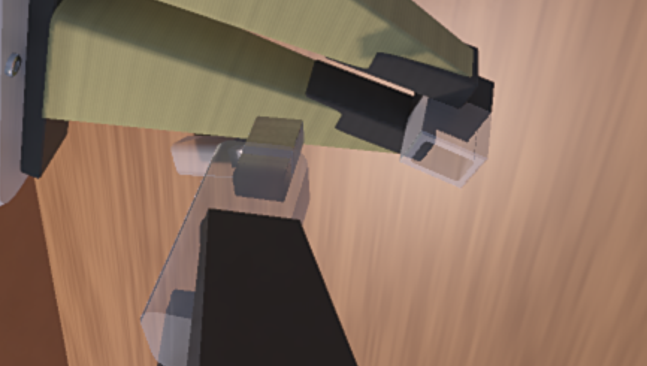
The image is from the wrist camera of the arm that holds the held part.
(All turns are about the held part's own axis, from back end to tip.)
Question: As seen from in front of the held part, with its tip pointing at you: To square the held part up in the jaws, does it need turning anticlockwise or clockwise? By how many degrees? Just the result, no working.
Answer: Anticlockwise, 23°
